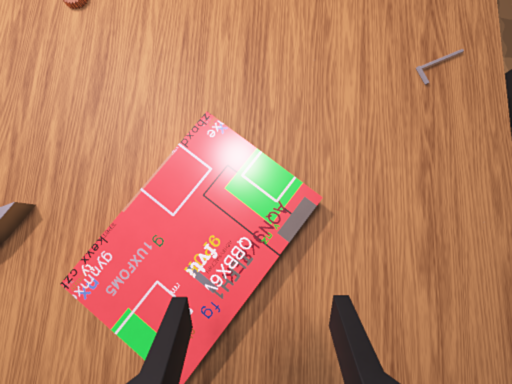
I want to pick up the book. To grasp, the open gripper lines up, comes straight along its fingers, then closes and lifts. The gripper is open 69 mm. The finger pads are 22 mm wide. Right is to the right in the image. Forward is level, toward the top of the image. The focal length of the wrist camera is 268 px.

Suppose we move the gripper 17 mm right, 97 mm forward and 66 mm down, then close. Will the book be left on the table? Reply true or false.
true

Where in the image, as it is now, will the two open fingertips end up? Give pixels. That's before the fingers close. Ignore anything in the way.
(237, 159) and (325, 157)
